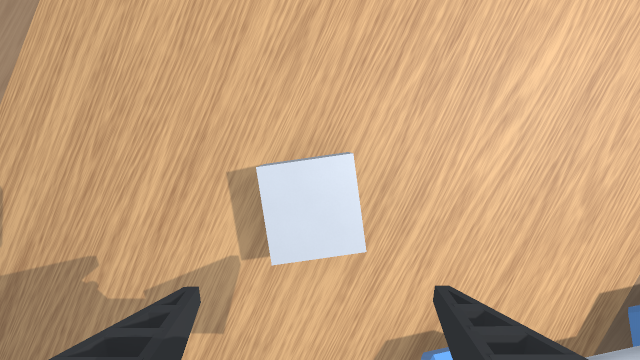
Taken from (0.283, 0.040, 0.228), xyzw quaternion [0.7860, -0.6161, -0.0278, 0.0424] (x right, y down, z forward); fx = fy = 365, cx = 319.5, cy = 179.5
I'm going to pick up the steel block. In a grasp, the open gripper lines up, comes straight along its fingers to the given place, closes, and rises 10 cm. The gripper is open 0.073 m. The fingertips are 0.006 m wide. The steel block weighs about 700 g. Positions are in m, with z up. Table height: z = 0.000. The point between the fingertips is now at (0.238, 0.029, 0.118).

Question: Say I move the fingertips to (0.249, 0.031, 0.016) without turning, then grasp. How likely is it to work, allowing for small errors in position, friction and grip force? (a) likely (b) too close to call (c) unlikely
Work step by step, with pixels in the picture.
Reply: Open fingertips: (255, 202) and (379, 202)
Their height above the table: 0.016 m
Way in: clear.
The fingers overlap it by 0.016 m from their tips.
Width at the pads: 0.055 m
Once gripped, the pads press on it about 5° from head-on.
Weight: about 700 g
Center of mass: (312, 205)
The pads can hold that.
Answer: a
